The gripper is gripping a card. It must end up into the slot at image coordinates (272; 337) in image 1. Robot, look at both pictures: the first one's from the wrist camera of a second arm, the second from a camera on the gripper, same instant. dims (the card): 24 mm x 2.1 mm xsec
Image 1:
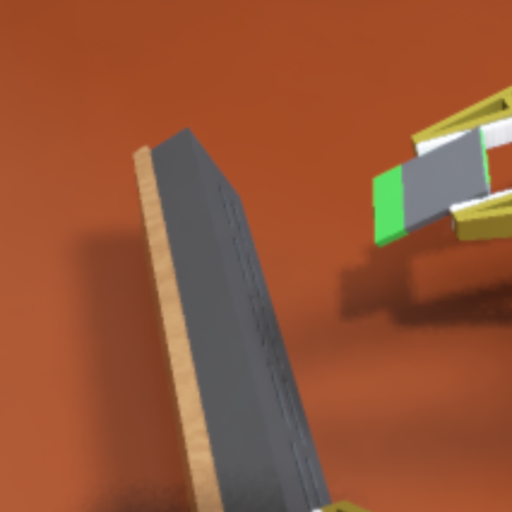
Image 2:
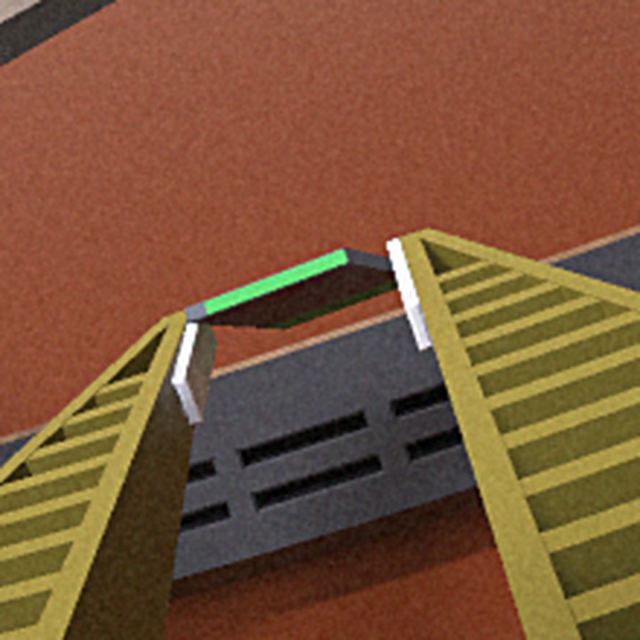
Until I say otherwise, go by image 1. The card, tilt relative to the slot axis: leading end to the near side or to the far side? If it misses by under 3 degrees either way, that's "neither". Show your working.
If it were straight, the card would be seen about 86° from end-on
It's seen about 69° from end-on
Its tail end leans 86 - 69 = 17° to the near side, so its leading end points to the far side
=> far side

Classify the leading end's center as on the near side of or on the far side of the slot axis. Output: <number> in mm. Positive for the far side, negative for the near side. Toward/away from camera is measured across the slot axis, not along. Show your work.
Leading end at (375, 212), slot at (272, 337)
Gap along the axis ≈ 46.9 mm
Pushed straight in, it lands at (226, 299)
Its miss has a component of 20.6 px to the near side
Scale that way ≈ 0.75 px/mm
Offset = 20.6 / 0.75 = 27.5 mm
=> -27.5

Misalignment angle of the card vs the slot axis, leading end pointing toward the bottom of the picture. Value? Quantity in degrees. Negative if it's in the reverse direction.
-5
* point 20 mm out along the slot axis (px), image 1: (329, 305)
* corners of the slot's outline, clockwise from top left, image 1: (262, 308), (267, 314), (283, 368), (278, 362)
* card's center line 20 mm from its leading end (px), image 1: (442, 180)
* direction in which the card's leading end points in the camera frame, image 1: [-0.82, 0.31, 0.48]
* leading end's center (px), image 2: (352, 298)
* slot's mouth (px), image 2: (471, 433)
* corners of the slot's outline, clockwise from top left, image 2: (406, 446), (531, 404), (536, 419), (411, 461)
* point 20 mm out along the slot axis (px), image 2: (475, 443)
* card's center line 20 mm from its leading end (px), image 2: (300, 291)
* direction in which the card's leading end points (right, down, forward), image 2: [0.39, 0.14, 0.91]
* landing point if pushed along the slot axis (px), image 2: (368, 302)

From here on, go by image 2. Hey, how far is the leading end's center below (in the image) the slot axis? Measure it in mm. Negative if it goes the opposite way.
-25.0

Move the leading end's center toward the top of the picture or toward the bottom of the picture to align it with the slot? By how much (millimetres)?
25.0 mm down
